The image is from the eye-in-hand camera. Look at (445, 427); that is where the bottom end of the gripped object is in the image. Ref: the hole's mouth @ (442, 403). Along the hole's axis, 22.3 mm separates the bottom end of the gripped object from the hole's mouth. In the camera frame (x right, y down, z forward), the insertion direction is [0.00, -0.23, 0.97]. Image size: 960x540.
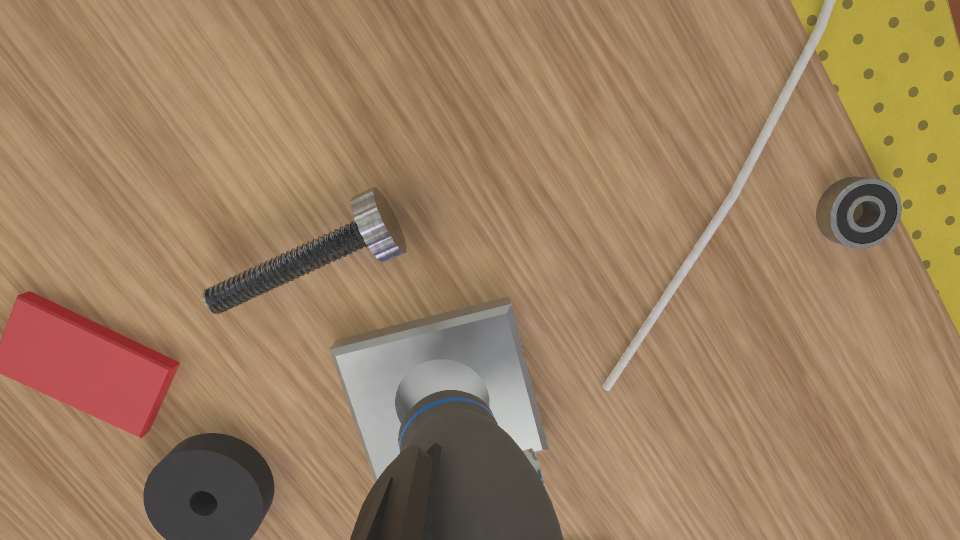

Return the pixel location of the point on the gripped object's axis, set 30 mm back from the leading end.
(472, 518)
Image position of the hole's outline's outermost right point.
(489, 409)
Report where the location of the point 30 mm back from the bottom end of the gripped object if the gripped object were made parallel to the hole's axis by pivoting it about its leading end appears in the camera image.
(436, 503)
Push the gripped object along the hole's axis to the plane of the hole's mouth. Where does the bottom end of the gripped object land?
(450, 388)
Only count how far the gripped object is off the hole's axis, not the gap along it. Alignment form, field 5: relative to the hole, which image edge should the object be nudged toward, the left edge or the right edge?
Left edge
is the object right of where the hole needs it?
yes
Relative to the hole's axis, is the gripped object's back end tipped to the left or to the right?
right
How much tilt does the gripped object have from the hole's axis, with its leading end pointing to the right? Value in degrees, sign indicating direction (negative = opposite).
-14.3
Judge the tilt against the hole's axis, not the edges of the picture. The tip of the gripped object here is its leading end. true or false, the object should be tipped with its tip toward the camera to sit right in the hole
false
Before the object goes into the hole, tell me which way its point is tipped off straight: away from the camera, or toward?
Toward
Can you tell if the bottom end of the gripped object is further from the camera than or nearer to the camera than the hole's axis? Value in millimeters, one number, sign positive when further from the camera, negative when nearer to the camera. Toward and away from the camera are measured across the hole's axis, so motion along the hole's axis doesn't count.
-4.9
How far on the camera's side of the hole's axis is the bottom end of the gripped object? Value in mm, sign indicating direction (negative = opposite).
+4.9
